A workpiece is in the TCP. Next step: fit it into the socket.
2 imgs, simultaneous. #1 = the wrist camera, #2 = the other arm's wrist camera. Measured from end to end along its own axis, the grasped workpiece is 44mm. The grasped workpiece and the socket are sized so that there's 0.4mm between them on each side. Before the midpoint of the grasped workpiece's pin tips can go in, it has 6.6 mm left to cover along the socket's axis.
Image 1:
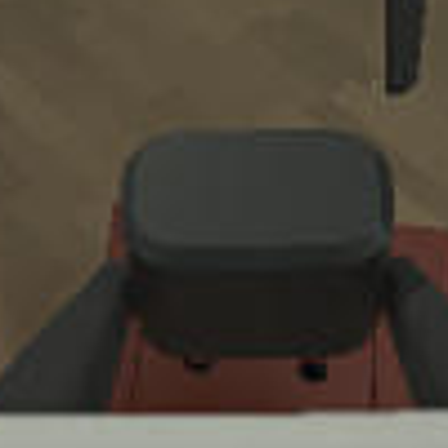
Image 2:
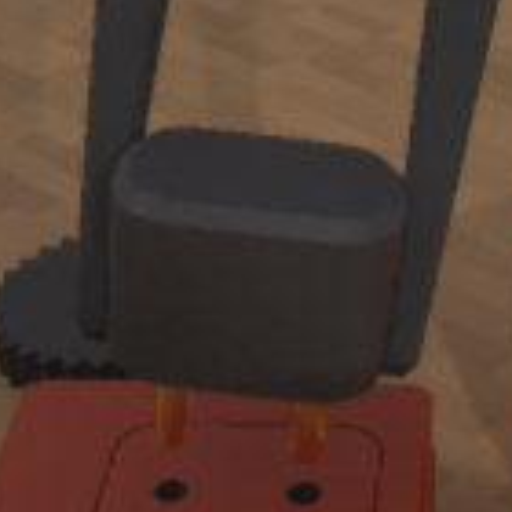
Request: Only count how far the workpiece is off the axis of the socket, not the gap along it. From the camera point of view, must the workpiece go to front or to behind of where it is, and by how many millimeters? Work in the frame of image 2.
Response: To front, 1 mm
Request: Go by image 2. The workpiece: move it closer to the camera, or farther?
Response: Closer
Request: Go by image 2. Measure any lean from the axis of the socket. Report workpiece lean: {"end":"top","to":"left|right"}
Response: {"end":"top","to":"right"}
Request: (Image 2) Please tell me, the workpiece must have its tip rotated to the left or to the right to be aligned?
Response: To the right.
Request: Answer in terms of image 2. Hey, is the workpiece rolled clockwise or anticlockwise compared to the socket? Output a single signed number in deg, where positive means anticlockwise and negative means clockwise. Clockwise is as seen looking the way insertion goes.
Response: 2
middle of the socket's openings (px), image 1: [256, 364]
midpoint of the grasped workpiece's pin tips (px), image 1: [259, 353]
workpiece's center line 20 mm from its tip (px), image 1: [258, 286]
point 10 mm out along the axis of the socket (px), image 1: [265, 335]
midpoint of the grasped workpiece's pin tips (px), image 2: [237, 448]
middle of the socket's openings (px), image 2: [236, 492]
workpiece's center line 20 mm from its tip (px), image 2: [247, 330]
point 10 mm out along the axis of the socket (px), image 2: [230, 436]
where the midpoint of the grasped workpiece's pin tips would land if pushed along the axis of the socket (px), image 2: [242, 485]
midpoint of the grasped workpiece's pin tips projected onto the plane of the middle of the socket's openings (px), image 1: [253, 372]
